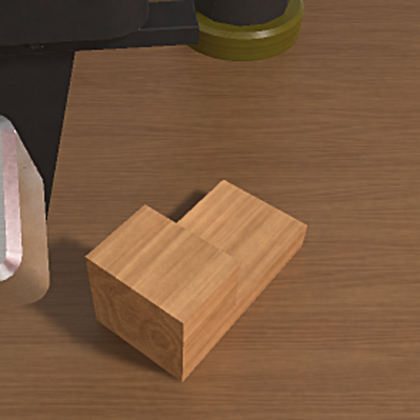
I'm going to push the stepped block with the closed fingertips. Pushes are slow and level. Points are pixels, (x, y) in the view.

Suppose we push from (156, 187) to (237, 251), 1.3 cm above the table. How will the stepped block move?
It slides, and turns clockwise by about 35° (seen from above).
